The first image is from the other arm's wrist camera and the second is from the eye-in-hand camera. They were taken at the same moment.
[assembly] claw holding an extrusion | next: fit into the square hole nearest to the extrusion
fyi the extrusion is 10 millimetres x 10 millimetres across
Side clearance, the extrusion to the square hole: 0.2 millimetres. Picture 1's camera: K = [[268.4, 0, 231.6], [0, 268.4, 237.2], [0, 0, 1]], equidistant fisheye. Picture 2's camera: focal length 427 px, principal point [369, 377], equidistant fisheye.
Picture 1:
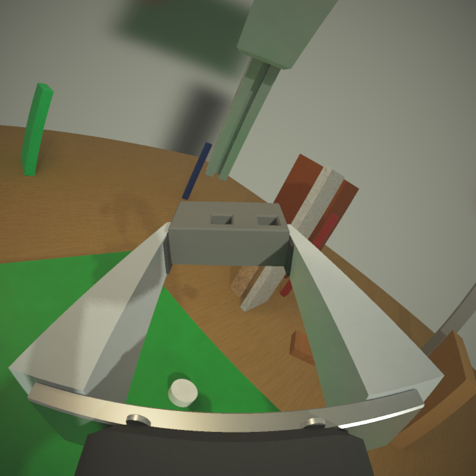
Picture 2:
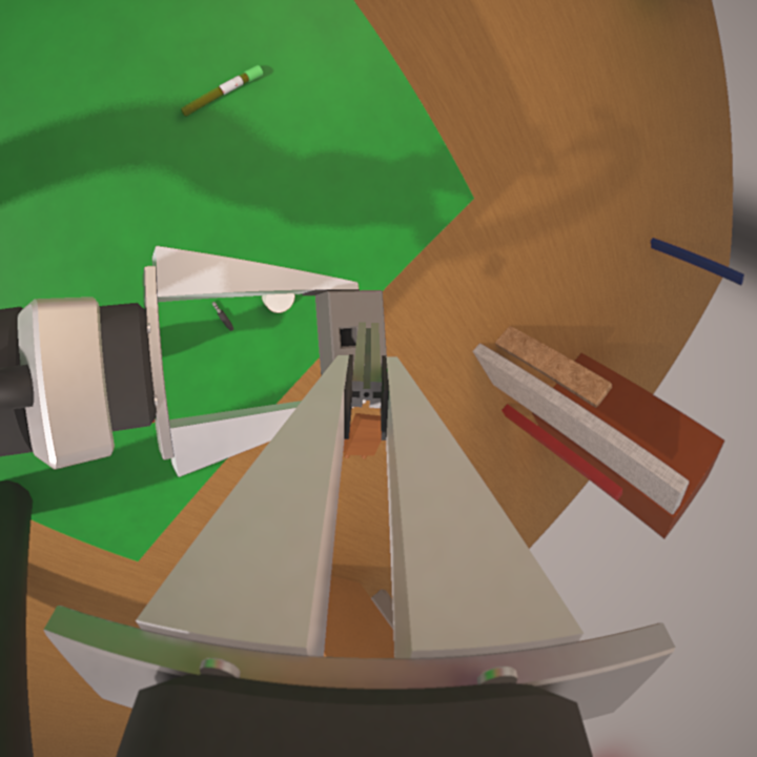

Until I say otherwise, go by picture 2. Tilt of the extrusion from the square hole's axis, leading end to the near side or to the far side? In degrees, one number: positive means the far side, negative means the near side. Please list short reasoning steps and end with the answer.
Leading end at [368, 332]
50 mm back along its center line: [367, 371]
If it were straight, that would be at [423, 329]
The difference has a component of 48.6 px to the near side
At about 2.21 px/mm, that's 48.6 / 2.21 = 22.0 mm
Its tail end leans asin(22.0 / 50) = 26° that way, so its leading end points to the far side
So: 26

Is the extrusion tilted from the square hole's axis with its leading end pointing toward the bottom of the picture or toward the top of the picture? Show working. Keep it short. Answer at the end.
Leading end at [368, 332]
50 mm back along its center line: [367, 371]
If it were straight, that would be at [423, 329]
The difference has a component of 39.7 px toward the bottom of the picture
At about 2.54 px/mm, that's 39.7 / 2.54 = 15.6 mm
Its tail end leans asin(15.6 / 50) = 18° that way, so its leading end points toward the top of the picture
So: Up

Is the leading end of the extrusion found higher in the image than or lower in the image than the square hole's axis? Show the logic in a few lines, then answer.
Leading end at [368, 332], square hole at [349, 337]
Gap along the axis ≈ 26.0 mm
Pushed straight in, it lands at [347, 333]
Its miss has a component of 4.1 px toward the top of the picture
Scale that way ≈ 1.8 px/mm
Offset = 4.1 / 1.8 = 2.3 mm
So: Higher

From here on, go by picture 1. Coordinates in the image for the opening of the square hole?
[221, 218]

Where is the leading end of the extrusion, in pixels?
[217, 170]

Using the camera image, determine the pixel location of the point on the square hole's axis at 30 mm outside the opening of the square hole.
[222, 162]

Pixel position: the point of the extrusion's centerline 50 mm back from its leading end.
[257, 78]

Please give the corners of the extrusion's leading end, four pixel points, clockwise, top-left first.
[208, 160], [228, 166], [225, 180], [205, 174]

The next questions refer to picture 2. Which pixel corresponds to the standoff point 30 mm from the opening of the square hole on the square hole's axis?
[373, 336]

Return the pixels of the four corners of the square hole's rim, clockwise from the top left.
[340, 328], [357, 327], [358, 345], [341, 347]

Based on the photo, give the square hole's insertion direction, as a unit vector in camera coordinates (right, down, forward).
[-0.44, -0.07, 0.89]

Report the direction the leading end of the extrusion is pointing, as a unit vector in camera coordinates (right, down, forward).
[0.01, -0.41, 0.91]

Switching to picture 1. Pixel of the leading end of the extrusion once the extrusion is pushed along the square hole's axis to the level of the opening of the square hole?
[217, 219]

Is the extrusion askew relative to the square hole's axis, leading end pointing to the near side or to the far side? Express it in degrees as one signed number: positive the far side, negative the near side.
29

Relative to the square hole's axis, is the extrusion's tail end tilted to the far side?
No

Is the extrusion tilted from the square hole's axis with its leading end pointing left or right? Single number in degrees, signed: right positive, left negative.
-16
